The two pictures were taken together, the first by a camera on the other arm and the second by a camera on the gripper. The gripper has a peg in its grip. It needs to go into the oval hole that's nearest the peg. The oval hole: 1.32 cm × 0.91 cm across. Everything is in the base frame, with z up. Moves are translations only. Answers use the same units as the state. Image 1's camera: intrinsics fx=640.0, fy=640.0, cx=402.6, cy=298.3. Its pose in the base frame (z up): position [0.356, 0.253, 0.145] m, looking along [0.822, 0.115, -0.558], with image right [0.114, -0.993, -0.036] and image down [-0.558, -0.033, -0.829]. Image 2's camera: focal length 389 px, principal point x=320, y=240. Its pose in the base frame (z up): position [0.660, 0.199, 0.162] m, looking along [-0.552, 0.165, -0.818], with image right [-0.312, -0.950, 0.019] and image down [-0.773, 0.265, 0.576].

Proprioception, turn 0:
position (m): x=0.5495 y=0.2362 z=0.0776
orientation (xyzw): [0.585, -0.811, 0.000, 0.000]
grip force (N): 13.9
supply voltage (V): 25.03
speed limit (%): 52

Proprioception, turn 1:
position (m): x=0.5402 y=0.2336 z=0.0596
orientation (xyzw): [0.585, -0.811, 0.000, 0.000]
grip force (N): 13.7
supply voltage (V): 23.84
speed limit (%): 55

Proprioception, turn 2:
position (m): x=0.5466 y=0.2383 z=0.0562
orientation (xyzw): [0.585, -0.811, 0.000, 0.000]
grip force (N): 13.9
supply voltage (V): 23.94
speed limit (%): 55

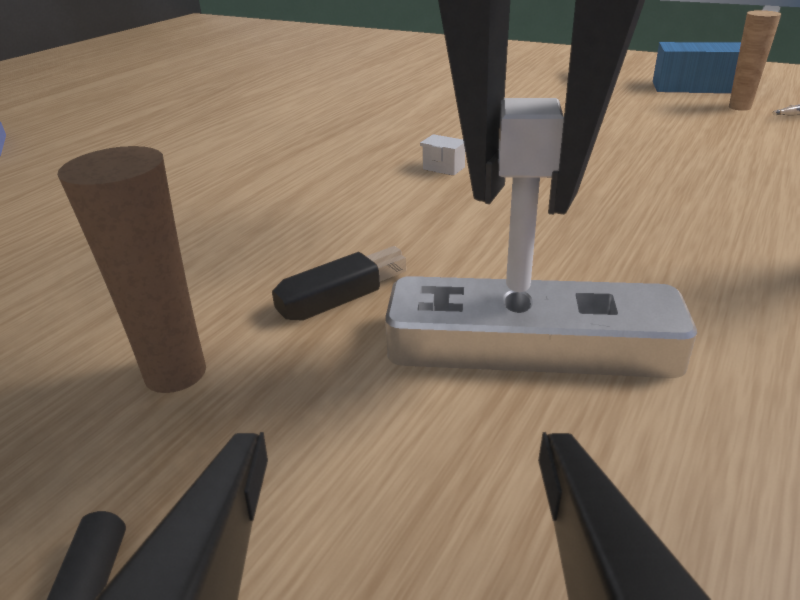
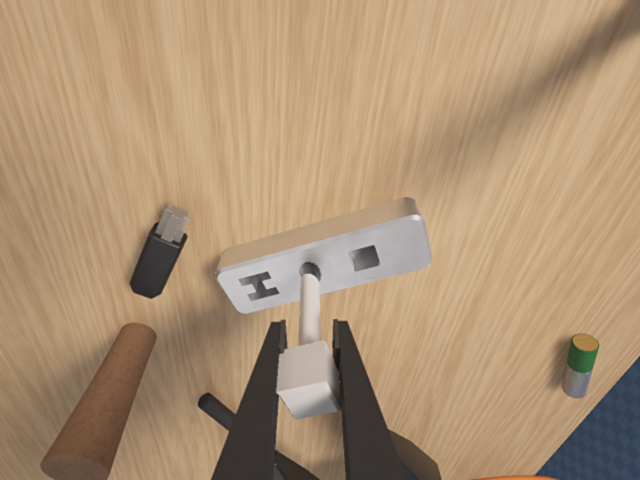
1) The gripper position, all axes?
x=0.5466 y=0.2383 z=0.0562
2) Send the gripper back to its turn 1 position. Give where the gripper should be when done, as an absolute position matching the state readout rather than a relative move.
x=0.5402 y=0.2336 z=0.0596
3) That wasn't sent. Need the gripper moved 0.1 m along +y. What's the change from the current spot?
x=0.0000 y=0.1000 z=0.0000
